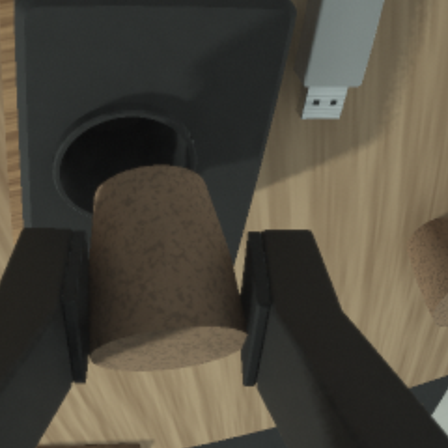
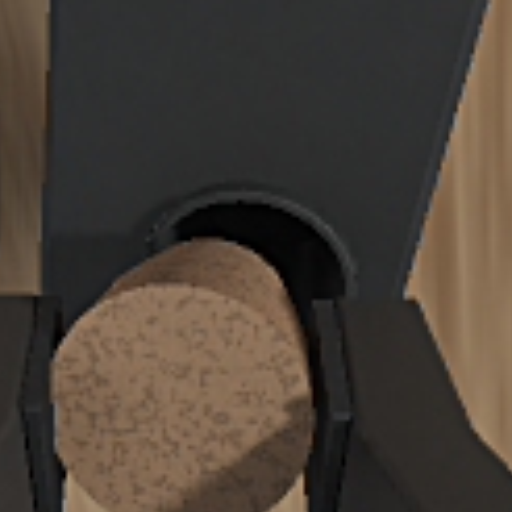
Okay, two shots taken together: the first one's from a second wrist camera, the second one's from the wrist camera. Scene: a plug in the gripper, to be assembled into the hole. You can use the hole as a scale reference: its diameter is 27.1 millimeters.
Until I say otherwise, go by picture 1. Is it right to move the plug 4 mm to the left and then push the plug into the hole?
Not yet. Swing the plug's back end 5° to the right and 18° toward the viewer, pivoting on its leading end. Then make that move, and guide it straight in.
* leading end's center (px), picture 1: [150, 194]
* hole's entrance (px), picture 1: [125, 170]
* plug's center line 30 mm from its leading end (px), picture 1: [168, 343]
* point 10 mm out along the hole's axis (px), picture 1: [132, 204]
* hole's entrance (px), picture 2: [245, 284]
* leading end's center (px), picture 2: [209, 317]
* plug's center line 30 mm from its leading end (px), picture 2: [177, 408]
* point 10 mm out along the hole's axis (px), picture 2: [235, 327]
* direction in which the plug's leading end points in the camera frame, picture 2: [0.21, -0.23, 0.95]
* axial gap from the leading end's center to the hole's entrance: 8 mm
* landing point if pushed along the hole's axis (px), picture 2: [218, 283]
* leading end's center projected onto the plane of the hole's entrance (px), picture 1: [144, 167]

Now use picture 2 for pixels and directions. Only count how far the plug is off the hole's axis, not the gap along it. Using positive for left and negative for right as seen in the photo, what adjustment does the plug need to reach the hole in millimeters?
-4 mm

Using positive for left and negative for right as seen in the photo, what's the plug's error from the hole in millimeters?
+4 mm
